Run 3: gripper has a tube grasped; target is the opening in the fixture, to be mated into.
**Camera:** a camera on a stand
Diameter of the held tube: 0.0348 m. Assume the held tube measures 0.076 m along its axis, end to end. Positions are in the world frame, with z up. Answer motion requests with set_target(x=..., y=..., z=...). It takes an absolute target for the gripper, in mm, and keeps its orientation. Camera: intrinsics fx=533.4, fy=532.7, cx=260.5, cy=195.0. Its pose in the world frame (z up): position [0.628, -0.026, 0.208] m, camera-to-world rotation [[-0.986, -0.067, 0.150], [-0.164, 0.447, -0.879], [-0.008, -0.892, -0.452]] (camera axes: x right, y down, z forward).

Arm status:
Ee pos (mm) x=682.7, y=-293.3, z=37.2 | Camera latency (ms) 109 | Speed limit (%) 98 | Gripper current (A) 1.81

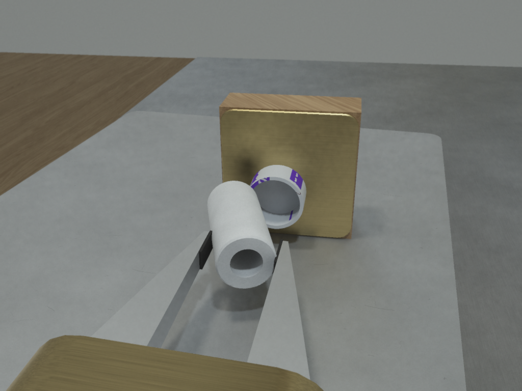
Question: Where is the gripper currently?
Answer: x=682.7, y=-293.3, z=37.2
